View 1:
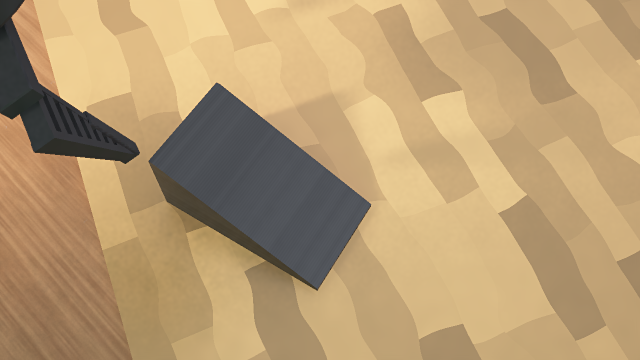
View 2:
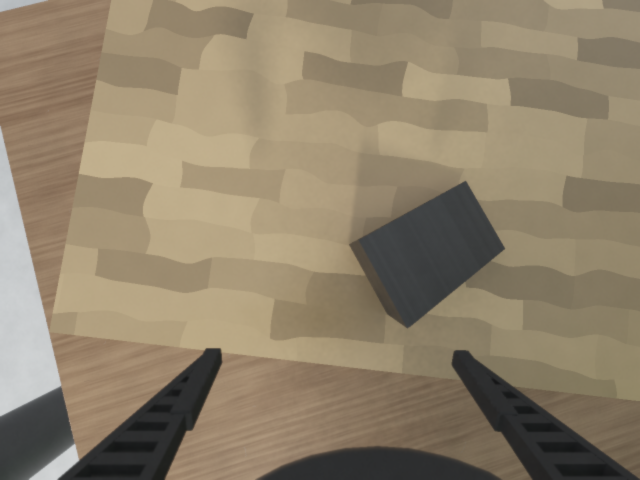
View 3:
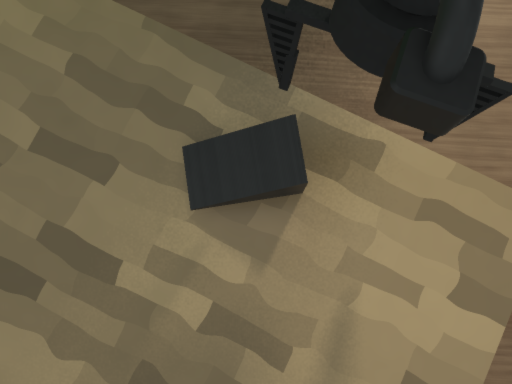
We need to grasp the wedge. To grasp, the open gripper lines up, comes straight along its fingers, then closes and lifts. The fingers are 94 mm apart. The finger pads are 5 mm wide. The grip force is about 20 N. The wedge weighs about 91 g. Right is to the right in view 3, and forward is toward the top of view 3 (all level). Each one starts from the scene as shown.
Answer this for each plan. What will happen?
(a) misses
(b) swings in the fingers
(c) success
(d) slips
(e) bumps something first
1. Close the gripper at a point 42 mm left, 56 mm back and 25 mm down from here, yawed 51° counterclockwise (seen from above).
a
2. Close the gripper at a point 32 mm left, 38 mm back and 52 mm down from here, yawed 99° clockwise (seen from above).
d
